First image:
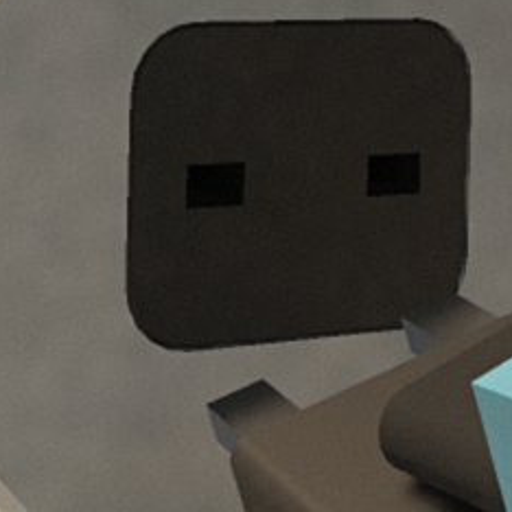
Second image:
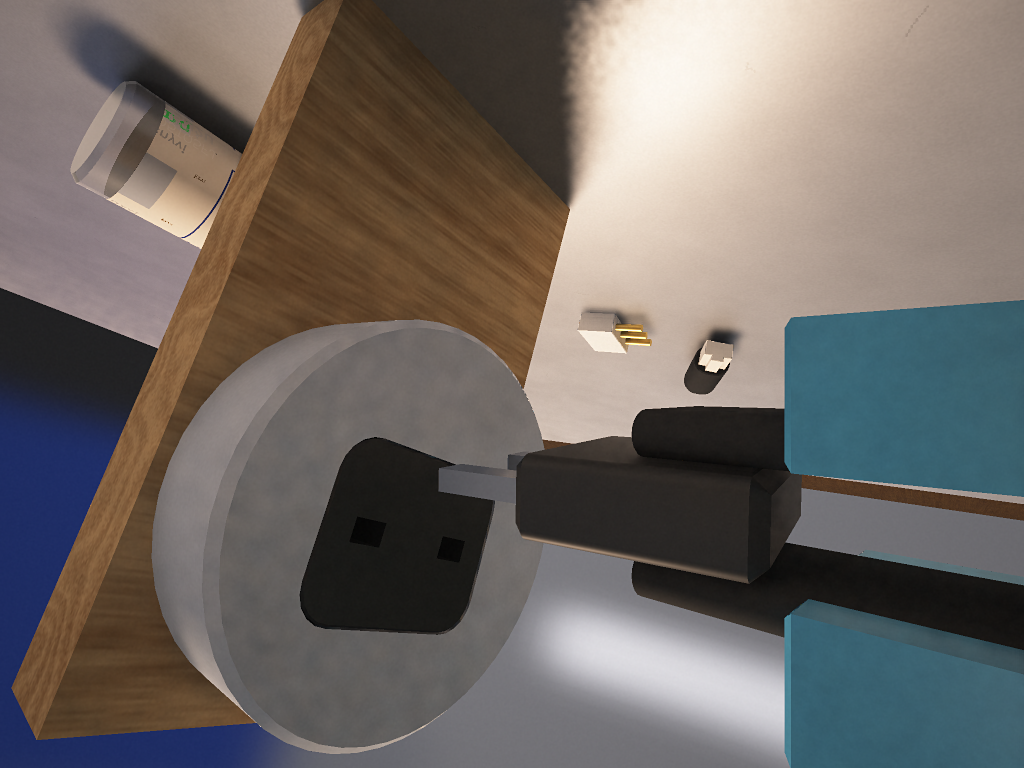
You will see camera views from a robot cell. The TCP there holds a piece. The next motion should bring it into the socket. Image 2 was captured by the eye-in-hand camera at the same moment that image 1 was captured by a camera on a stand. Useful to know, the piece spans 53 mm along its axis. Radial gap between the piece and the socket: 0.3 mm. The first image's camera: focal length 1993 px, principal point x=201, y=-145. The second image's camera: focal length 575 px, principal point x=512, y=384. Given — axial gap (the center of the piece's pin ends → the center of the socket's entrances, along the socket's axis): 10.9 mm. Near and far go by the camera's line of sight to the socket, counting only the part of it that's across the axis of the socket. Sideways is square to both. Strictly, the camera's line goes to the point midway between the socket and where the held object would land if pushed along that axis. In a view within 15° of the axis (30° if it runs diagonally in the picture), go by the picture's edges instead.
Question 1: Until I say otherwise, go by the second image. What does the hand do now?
Swing the piece's rear end 3 degrees down in the image and 8 degrees closer to the camera, pivoting on its leading end. Roll it 20 degrees clockwise, as seen from its rear end. Move the piece 17 mm down in the image and 3 mm closer to the camera. Then push it straight in.
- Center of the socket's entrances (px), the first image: x=306, y=179
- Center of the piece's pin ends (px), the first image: x=335, y=363
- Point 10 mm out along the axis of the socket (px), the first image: x=358, y=194
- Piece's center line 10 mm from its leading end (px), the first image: x=378, y=394
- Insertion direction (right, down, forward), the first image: [-0.47, 0.00, 0.88]
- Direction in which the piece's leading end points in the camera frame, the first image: [-0.35, -0.06, 0.94]
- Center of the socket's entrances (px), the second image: x=412, y=541
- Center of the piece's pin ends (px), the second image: x=484, y=468
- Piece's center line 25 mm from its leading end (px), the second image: x=604, y=484
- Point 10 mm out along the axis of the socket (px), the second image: x=447, y=552
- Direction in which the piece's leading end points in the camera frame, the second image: [-0.84, -0.02, 0.54]
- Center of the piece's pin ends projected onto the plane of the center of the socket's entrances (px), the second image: x=445, y=462
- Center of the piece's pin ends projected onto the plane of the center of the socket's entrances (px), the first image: x=280, y=339
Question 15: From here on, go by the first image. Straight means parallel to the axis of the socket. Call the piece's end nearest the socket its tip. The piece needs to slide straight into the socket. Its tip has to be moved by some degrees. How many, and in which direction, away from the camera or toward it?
6 degrees, toward the camera.
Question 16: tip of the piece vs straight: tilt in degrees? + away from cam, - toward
+6°
